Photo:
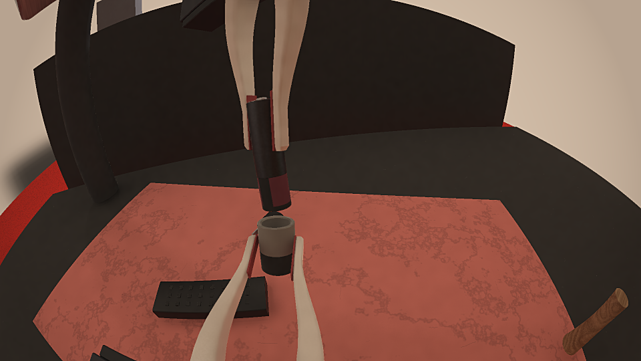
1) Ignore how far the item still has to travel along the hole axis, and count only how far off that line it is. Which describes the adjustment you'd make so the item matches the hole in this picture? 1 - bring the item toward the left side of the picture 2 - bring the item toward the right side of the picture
1

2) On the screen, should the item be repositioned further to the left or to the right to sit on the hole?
It should be repositioned further to the left.

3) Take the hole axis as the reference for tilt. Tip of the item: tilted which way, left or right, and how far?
7° to the right

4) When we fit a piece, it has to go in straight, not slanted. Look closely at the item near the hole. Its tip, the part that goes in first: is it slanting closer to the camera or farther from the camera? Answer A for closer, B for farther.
B

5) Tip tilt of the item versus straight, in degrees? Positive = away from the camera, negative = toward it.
+3°

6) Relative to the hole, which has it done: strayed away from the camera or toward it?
toward
